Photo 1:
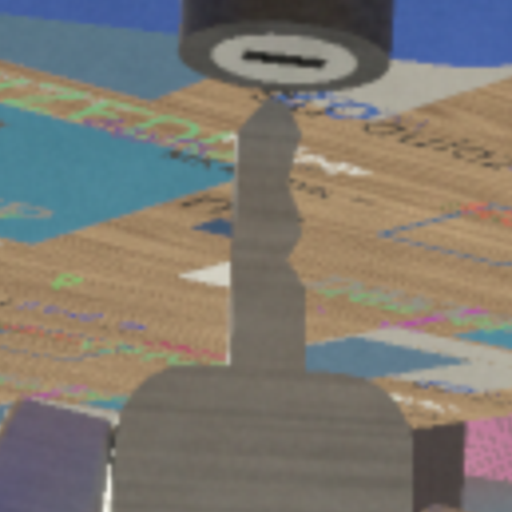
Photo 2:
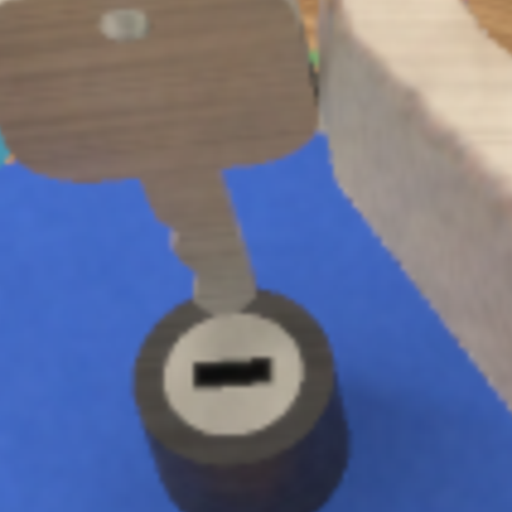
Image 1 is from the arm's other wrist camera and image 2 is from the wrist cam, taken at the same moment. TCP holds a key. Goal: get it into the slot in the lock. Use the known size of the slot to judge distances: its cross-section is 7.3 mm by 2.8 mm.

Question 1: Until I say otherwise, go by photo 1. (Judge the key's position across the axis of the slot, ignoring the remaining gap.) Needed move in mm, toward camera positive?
6 mm
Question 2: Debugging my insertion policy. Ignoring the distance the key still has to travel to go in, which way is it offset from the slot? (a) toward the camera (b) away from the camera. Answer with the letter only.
b
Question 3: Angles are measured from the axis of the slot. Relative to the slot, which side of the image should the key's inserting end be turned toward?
Right
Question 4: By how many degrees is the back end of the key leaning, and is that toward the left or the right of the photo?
2°, toward the right.
